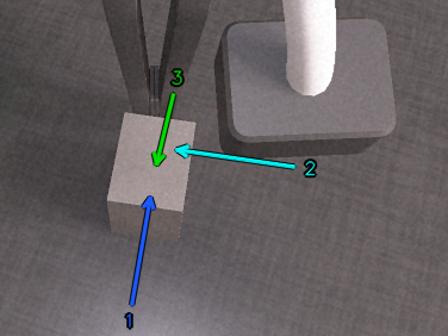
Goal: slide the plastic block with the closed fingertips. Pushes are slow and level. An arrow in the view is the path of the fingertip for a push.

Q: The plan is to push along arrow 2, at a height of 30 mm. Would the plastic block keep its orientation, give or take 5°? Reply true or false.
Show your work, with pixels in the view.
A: The push goes from [293, 166] to [177, 149].
In the view, it goes mostly left.
The center of mass is at [152, 179]. Projected to the push's height, it's at [152, 168].
The push's line passes above the center of mass.
Pushing left, above the center of mass, turns it counterclockwise.
Answer: false
